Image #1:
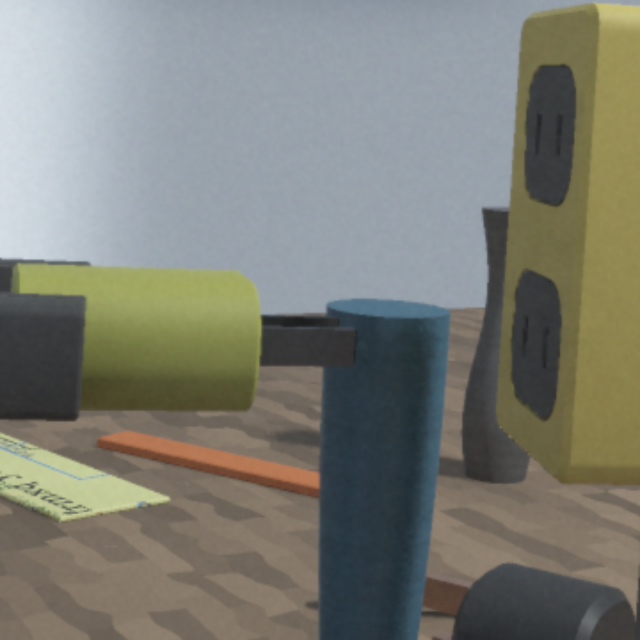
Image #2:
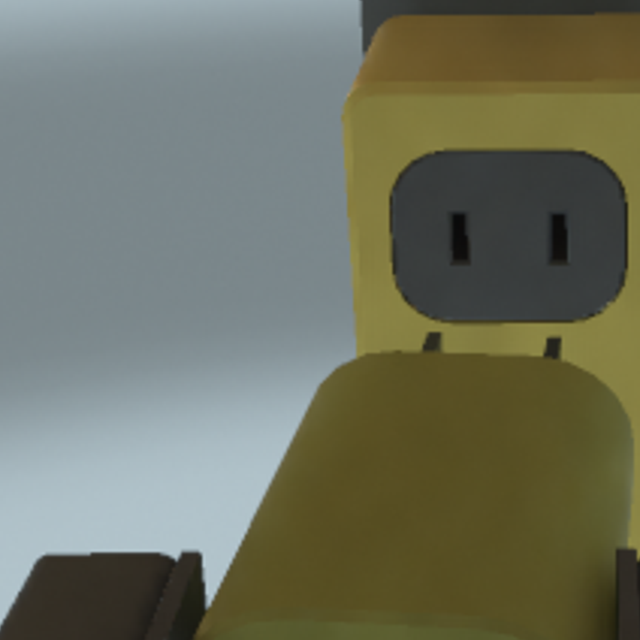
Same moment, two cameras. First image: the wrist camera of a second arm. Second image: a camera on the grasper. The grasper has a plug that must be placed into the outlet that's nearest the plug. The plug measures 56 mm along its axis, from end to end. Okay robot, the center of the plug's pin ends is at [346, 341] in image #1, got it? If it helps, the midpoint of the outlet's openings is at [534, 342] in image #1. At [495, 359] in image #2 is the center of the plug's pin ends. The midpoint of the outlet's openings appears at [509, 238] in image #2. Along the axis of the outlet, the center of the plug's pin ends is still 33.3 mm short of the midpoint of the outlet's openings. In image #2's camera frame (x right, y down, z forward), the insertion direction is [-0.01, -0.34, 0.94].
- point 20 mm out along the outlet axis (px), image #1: [422, 338]
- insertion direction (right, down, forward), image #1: [0.98, 0.05, 0.17]
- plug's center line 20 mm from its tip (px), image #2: [466, 463]
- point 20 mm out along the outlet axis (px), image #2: [501, 309]
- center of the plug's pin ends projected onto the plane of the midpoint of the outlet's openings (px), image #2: [509, 232]
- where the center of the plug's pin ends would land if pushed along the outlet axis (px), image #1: [534, 347]

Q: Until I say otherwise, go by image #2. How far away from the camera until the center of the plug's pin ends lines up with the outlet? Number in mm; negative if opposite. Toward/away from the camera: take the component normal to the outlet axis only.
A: 0.8

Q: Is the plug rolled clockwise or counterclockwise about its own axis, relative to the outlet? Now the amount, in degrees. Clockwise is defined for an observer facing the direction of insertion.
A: 0 degrees

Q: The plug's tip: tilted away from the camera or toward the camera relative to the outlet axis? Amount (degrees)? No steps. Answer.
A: 1 degree toward
